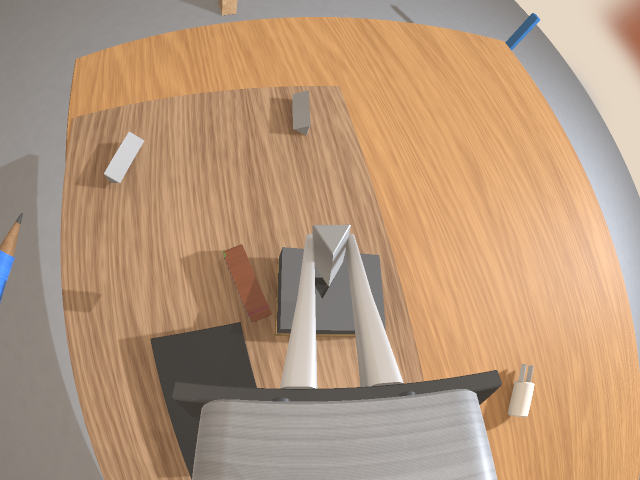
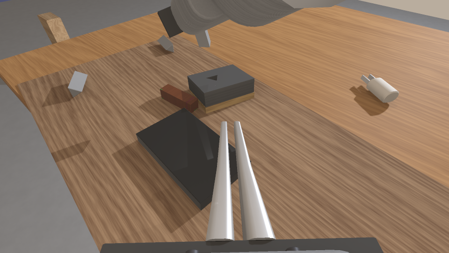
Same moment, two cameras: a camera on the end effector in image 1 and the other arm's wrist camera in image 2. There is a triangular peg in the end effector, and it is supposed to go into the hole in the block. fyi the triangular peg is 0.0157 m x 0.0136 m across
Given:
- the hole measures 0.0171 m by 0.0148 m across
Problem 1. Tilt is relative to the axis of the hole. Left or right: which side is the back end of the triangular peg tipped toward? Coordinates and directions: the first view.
Left
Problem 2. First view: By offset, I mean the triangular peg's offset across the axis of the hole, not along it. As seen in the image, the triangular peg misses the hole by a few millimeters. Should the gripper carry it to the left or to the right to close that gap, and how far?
To the right, 8.4 mm
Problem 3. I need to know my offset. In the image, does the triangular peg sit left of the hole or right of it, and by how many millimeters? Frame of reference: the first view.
Left of it, 8.4 mm
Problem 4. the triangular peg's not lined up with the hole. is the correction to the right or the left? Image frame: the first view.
to the right
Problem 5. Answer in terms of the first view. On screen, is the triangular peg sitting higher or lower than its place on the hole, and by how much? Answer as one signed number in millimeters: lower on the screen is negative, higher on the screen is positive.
-6.8 mm
